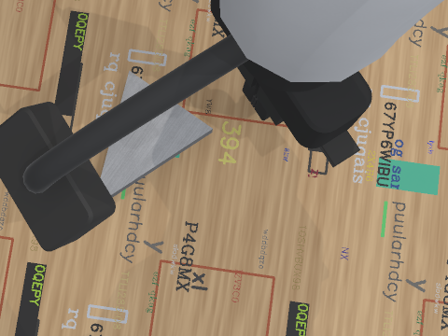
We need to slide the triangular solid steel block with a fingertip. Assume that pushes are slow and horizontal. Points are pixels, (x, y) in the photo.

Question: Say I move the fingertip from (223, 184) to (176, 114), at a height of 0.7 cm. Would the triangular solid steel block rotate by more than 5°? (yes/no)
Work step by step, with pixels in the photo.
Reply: In the photo, it goes mostly up.
The center of mass is at (145, 136).
The push's line passes right of the center of mass.
Pushing up, right of the center of mass, turns it counterclockwise.
Answer: yes
